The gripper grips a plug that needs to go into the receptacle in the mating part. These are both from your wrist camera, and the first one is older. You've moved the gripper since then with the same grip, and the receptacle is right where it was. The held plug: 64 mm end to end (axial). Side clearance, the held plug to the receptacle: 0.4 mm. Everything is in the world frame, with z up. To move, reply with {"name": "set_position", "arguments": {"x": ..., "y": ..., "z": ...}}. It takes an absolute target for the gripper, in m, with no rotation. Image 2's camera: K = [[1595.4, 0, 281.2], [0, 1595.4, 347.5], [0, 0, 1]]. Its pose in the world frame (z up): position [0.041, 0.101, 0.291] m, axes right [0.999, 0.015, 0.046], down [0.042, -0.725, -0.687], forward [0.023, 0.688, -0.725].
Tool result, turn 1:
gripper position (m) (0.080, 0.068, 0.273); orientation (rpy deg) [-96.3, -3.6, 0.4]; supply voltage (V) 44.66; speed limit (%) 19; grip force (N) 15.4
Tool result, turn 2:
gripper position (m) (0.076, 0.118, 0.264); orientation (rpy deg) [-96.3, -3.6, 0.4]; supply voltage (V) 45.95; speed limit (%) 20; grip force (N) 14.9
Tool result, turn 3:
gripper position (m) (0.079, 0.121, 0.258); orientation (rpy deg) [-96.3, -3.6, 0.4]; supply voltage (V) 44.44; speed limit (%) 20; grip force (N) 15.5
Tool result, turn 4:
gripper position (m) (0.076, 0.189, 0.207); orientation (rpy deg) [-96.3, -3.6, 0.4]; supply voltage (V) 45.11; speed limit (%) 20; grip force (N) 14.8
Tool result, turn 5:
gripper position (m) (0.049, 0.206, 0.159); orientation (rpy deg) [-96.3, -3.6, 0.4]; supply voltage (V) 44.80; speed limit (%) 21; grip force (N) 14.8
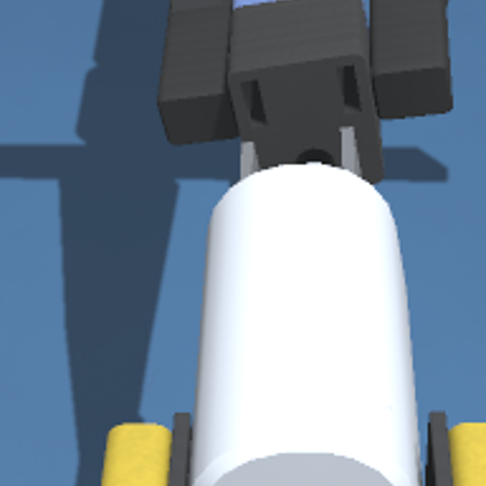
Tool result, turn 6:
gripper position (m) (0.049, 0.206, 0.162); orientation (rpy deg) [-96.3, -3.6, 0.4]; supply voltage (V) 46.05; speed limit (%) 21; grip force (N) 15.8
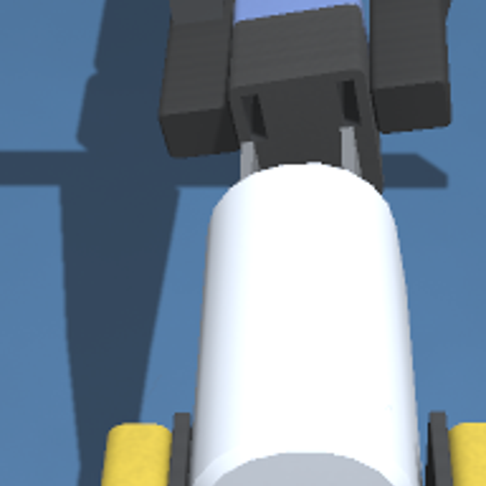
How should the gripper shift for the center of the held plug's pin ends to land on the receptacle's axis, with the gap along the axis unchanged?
{"name": "set_position", "arguments": {"x": 0.049, "y": 0.206, "z": 0.162}}
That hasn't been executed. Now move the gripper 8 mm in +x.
{"name": "set_position", "arguments": {"x": 0.057, "y": 0.206, "z": 0.162}}
